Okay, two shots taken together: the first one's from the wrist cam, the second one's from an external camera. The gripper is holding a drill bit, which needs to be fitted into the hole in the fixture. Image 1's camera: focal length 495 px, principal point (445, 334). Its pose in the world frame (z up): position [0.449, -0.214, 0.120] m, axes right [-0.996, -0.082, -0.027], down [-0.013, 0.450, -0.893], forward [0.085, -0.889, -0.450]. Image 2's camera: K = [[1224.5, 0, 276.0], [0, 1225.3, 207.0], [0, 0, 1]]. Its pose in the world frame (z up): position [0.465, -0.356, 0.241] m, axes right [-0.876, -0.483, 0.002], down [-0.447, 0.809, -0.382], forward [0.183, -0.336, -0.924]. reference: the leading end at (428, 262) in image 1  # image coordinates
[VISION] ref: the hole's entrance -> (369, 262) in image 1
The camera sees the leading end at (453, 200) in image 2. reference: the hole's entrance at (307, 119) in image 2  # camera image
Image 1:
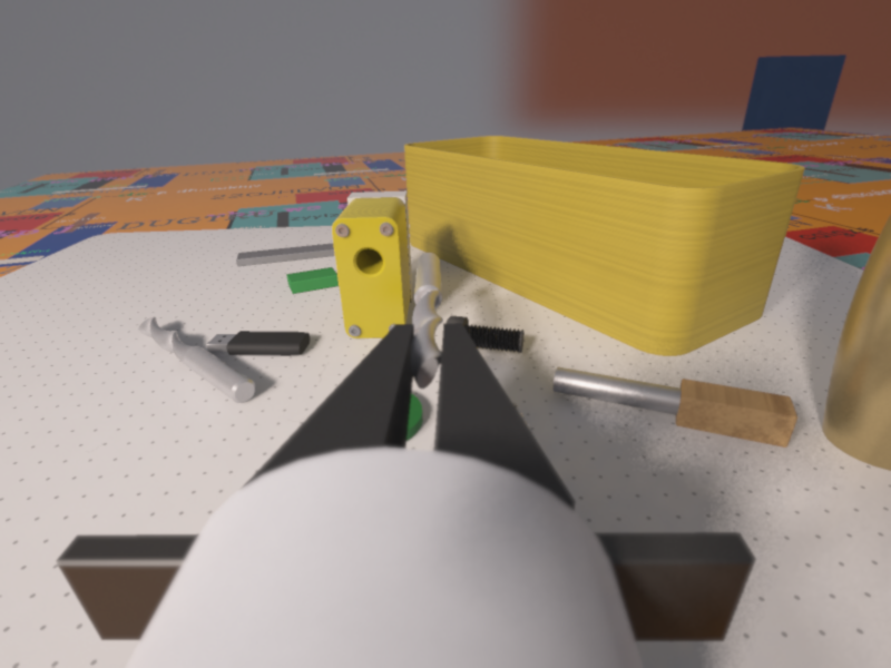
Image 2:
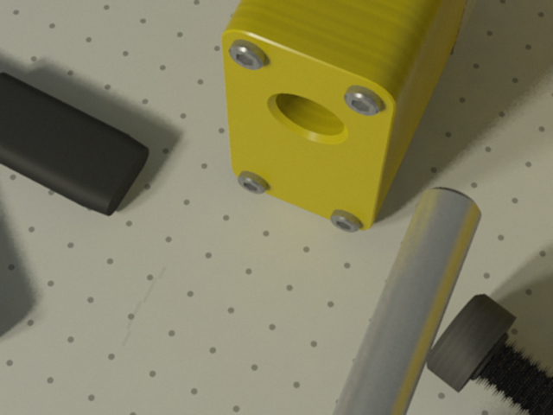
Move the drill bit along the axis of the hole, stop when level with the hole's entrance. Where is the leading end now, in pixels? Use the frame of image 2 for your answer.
(461, 180)
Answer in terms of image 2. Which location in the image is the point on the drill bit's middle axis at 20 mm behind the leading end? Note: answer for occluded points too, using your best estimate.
(414, 300)
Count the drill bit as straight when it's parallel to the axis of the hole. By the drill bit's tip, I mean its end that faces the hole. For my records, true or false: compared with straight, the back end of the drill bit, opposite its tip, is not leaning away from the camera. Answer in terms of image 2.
True
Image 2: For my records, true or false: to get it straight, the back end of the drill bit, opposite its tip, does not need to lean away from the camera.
False
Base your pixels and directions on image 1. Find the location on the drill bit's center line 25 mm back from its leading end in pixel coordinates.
(428, 279)
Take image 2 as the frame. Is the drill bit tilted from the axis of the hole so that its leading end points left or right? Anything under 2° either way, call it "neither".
neither
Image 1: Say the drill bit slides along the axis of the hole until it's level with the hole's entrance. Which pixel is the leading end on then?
(429, 260)
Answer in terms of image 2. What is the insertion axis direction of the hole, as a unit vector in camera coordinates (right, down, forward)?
[0.41, -0.84, 0.35]
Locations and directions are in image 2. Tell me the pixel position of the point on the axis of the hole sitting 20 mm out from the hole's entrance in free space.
(261, 213)
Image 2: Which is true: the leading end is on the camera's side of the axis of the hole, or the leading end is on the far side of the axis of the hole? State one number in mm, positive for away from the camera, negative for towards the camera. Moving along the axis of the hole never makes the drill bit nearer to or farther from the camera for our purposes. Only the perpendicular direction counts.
-3.4
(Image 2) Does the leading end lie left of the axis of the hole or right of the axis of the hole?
right
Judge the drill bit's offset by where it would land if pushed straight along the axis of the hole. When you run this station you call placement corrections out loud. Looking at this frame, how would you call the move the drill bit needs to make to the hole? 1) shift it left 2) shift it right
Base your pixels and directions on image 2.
1
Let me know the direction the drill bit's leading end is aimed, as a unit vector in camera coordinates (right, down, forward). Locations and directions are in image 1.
[-0.03, -0.43, 0.90]
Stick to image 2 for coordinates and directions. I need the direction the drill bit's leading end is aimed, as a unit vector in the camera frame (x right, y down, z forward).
[0.39, -0.84, 0.38]
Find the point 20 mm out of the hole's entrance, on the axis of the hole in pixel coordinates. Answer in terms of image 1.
(363, 276)
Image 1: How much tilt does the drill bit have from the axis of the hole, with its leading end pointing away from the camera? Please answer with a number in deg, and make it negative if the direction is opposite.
2
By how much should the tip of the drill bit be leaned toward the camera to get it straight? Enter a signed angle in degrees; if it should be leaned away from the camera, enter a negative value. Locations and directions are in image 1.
2°
